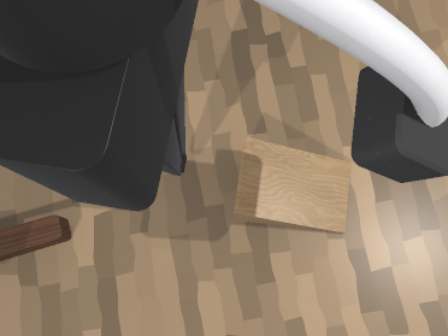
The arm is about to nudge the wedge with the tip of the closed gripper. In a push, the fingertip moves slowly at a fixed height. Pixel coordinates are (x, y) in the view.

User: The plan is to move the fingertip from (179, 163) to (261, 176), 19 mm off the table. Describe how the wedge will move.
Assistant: It slides along with almost no turn.
